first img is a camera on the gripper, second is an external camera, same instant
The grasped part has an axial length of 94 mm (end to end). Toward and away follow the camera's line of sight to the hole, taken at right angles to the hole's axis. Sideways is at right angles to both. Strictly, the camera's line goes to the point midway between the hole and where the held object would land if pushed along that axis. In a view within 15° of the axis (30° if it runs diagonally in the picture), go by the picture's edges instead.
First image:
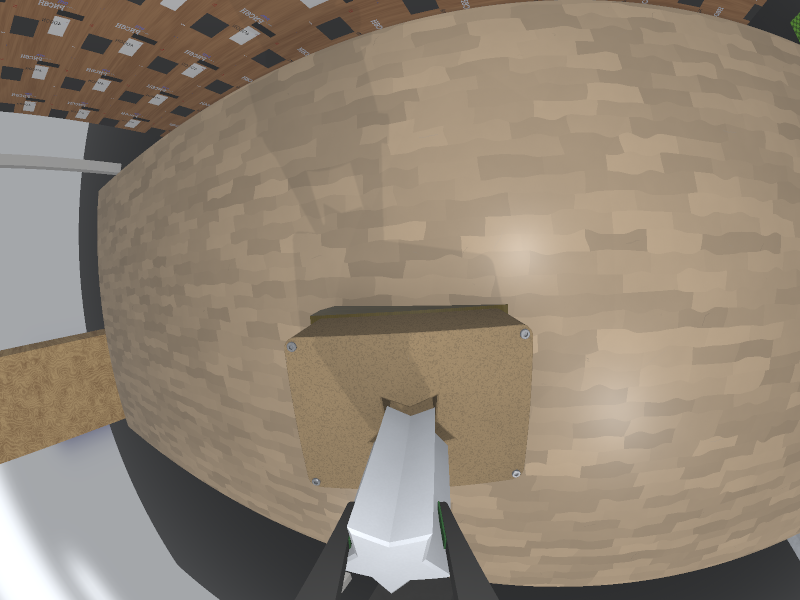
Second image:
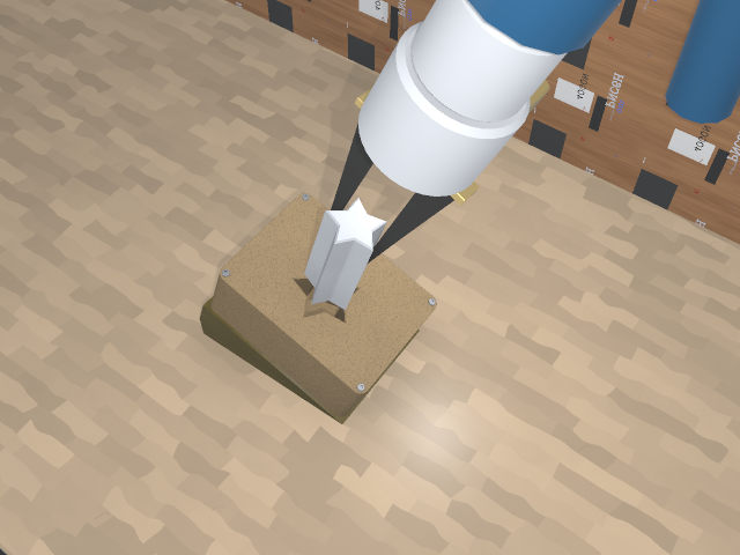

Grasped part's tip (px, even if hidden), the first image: (410, 433)
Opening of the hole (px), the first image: (411, 430)
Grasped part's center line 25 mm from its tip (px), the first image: (407, 457)
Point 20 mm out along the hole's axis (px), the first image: (411, 447)
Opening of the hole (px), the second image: (326, 293)
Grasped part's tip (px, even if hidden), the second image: (330, 287)
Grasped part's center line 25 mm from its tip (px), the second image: (336, 271)
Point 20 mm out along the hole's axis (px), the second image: (332, 282)
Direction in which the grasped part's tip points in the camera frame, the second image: [-0.23, 0.46, 0.86]
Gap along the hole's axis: 7.9 mm
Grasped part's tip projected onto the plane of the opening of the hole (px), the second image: (327, 291)
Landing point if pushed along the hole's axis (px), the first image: (411, 426)
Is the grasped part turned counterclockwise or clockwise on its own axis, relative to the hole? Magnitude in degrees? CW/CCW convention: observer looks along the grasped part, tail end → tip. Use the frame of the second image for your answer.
3 degrees clockwise
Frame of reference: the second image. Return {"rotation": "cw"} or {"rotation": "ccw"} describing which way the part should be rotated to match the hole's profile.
{"rotation": "ccw"}
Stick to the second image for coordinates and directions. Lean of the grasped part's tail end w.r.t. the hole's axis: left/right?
Left
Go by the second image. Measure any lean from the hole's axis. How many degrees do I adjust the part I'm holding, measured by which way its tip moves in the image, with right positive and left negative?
-3°
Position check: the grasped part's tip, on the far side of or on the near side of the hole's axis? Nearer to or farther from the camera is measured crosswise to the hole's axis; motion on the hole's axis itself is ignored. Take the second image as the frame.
Far side
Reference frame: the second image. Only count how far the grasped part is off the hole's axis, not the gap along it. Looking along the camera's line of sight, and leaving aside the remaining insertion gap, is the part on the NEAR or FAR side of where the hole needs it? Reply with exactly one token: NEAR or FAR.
FAR
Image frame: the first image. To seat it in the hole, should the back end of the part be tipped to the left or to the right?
right
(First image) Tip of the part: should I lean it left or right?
Left.
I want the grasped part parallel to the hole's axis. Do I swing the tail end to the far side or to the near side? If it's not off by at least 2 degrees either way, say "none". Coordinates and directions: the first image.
none
